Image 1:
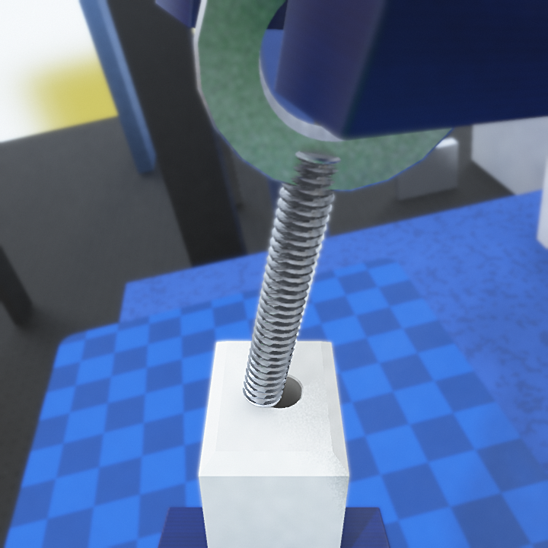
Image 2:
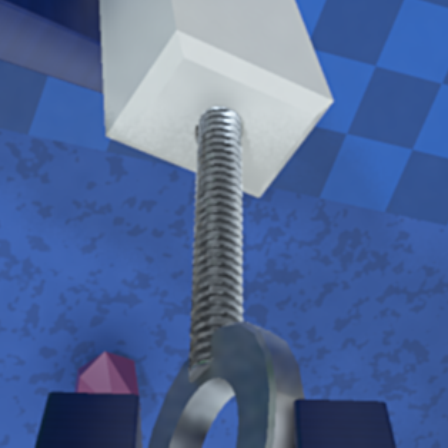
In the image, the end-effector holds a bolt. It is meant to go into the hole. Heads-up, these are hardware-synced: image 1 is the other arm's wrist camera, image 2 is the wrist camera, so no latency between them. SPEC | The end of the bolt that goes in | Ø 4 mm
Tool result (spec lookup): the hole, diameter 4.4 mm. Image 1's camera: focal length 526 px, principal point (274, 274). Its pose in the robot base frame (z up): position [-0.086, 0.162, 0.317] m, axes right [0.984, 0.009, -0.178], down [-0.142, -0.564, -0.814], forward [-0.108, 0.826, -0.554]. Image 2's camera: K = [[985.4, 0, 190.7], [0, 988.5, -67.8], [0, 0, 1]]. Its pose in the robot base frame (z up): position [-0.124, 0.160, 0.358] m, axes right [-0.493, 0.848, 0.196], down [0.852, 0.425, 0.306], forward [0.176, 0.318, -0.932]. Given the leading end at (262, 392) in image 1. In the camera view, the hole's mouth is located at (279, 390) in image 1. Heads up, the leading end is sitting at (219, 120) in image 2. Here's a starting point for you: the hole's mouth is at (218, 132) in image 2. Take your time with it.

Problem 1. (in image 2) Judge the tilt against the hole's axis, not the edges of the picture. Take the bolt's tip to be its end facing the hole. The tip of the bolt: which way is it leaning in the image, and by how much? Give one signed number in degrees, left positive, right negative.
-9°
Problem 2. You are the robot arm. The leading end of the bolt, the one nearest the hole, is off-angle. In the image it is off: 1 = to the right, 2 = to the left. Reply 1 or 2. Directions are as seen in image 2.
1
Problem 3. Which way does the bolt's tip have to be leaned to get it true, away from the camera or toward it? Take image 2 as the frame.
Away
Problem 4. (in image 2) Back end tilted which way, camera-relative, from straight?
Away from the camera.
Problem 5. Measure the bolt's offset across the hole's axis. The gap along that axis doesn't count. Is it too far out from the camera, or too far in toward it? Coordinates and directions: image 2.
Too far in toward the camera, 2 mm.
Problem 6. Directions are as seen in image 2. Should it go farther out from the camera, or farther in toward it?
Farther out from the camera, 2 mm.
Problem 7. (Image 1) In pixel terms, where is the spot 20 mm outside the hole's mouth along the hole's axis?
(281, 209)
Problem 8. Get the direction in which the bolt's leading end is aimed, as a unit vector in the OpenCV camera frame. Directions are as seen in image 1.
[-0.16, 0.78, 0.61]
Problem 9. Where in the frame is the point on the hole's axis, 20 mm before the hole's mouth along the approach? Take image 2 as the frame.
(253, 300)
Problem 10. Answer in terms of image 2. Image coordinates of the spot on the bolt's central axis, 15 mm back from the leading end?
(217, 254)
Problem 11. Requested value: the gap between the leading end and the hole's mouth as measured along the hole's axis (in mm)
1
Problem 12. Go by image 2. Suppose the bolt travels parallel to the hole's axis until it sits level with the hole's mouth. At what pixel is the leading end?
(218, 114)
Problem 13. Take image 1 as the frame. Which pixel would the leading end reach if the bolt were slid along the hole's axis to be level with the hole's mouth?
(262, 398)
